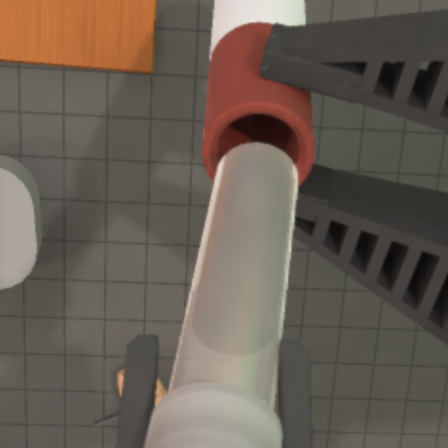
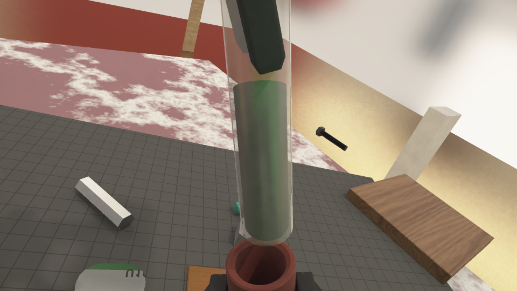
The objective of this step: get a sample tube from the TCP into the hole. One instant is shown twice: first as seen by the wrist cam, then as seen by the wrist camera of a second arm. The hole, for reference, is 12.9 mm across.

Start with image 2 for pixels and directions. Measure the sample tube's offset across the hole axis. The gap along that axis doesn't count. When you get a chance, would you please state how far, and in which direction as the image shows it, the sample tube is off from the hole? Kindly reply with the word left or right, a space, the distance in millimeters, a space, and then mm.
right 1.9 mm
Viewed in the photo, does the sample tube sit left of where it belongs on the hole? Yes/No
No
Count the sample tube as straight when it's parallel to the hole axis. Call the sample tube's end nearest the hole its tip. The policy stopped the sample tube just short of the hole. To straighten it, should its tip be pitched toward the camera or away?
Its tip should be pitched away from the camera.
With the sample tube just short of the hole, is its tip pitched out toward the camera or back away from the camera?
Out toward the camera
